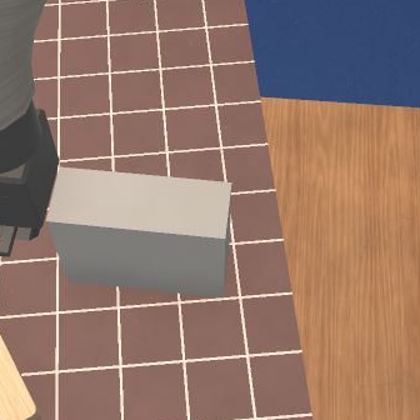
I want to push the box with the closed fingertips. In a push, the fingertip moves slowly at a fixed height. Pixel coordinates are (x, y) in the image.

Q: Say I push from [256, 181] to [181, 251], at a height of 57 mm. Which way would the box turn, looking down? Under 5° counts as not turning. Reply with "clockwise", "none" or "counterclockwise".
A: clockwise
